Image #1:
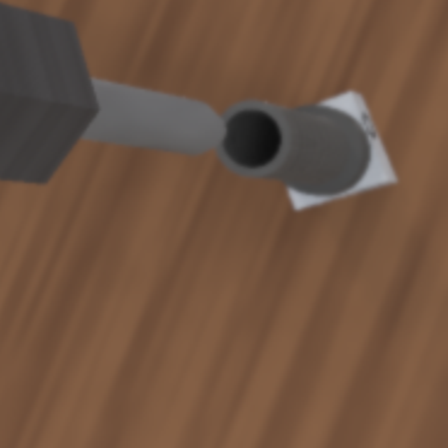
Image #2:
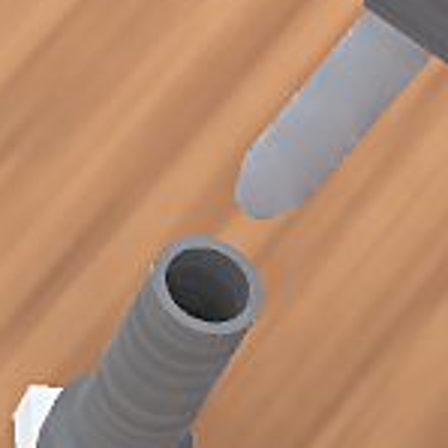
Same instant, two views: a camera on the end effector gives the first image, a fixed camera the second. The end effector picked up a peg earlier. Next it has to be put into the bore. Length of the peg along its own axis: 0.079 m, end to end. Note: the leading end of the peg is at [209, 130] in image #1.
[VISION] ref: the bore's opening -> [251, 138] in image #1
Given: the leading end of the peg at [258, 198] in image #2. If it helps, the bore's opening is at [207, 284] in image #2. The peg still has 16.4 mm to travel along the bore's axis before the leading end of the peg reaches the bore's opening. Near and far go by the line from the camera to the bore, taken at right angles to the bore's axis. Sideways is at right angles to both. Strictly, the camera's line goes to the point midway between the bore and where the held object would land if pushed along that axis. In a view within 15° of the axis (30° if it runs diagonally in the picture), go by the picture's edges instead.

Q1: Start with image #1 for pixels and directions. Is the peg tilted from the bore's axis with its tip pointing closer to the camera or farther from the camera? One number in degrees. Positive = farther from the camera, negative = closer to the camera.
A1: -7
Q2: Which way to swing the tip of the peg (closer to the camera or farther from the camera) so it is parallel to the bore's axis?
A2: farther
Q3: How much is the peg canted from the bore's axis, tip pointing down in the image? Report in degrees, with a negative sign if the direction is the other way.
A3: 0
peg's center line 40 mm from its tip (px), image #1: [41, 100]
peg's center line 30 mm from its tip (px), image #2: [387, 48]
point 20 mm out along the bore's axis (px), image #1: [199, 129]
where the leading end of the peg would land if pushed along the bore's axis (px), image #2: [207, 285]
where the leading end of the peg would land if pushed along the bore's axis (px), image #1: [251, 138]
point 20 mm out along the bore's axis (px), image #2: [269, 178]
